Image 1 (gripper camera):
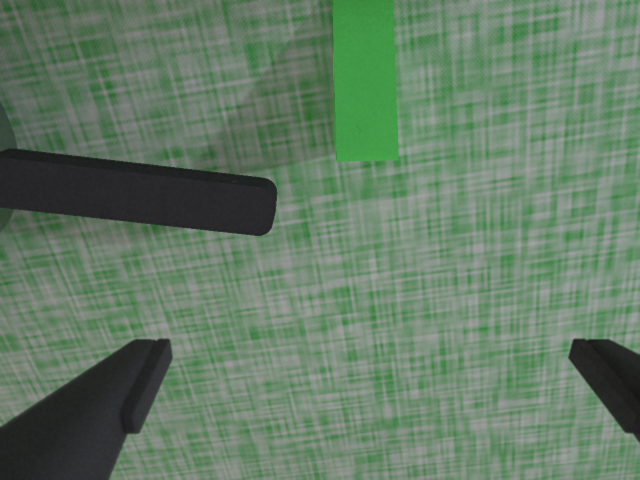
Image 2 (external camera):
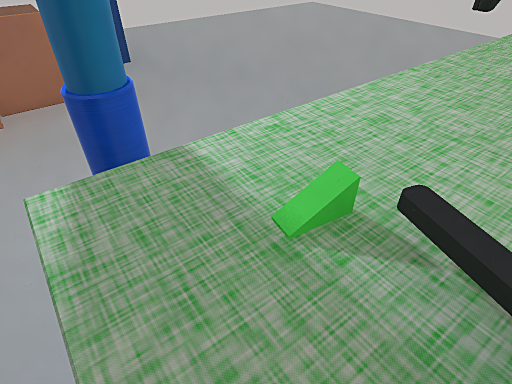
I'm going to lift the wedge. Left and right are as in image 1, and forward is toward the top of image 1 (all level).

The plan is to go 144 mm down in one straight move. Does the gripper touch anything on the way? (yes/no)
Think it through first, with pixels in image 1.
Path of the gripper's tip: (371, 347) to (339, 158)
Height above the table: 149 mm to 6 mm
After 117 mm, a finger hits the pan at (234, 184).
Answer: yes
